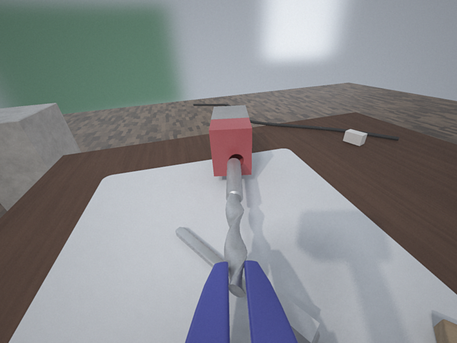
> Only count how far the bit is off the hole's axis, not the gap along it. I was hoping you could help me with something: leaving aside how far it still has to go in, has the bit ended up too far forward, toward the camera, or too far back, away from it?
forward

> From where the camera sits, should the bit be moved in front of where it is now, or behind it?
behind

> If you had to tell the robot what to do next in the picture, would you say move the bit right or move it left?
I'd say move it right.
